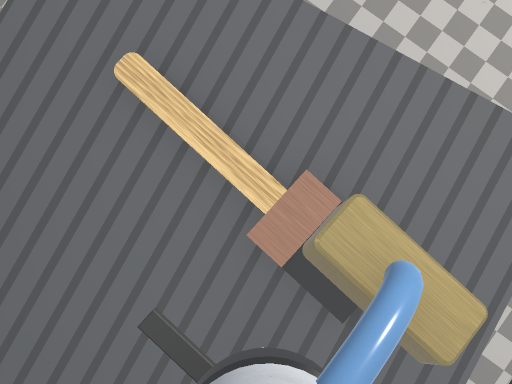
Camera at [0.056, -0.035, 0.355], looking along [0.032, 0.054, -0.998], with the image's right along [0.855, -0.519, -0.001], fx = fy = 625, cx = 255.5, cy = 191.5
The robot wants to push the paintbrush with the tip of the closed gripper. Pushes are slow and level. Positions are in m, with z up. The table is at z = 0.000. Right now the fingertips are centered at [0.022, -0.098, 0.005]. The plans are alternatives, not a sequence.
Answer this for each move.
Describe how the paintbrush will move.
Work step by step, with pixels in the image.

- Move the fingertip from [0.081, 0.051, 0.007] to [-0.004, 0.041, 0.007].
Center of mass: [272, 199]
Path: [214, 76] to [94, 170]
Looking along the push, its line passes 0.075 m right of the center of mass.
Pushing on the right turns it counterclockwise.
Answer: It slides, and turns counterclockwise by about 30° (seen from above).

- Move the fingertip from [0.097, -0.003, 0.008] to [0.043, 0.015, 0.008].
Center of mass: [272, 199]
Path: [287, 143] to [189, 165]
Looking along the push, its line passes 0.029 m right of the center of mass.
Pushing on the right turns it counterclockwise.
Answer: It slides, and turns counterclockwise by about 20° (seen from above).

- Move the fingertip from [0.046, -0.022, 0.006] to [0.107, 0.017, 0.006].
Center of mass: [272, 199]
Path: [228, 220] to [285, 104]
Looking along the push, its line passes 0.017 m left of the center of mass.
Pushing on the left turns it clockwise.
Answer: It slides, and turns clockwise by about 35° (seen from above).

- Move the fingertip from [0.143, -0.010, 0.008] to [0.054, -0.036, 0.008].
Center of mass: [272, 199]
Path: [365, 110] to [253, 233]
Looking along the push, its line passes 0.005 m left of the center of mass.
Pushing on the left turns it clockwise.
Answer: It slides, and turns clockwise by about 20° (seen from above).

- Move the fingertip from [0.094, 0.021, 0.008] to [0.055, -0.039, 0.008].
Center of mass: [272, 199]
Path: [262, 110] to [257, 238]
Looking along the push, its line passes 0.008 m right of the center of mass.
Pushing on the right turns it counterclockwise.
Answer: It slides, and turns counterclockwise by about 15° (seen from above).

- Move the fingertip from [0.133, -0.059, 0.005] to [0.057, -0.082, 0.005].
Center of mass: [272, 199]
Path: [395, 196] to [300, 301]
Looking along the push, its line passes 0.050 m left of the center of mass.
Pushing on the left turns it clockwise.
Answer: It slides, and turns clockwise by about 30° (seen from above).

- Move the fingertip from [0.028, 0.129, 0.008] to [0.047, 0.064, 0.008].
Center of mass: [272, 199]
Path: [64, 9] to [151, 88]
The line of the push goes through the center of mass.
That leaves almost no lever to turn it.
Answer: It slides along with almost no turn.

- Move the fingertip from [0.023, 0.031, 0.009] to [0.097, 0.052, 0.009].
Center of mass: [272, 199]
Path: [143, 160] to [237, 60]
Looking along the push, its line passes 0.068 m left of the center of mass.
Pushing on the left turns it clockwise.
Answer: It slides, and turns clockwise by about 30° (seen from above).
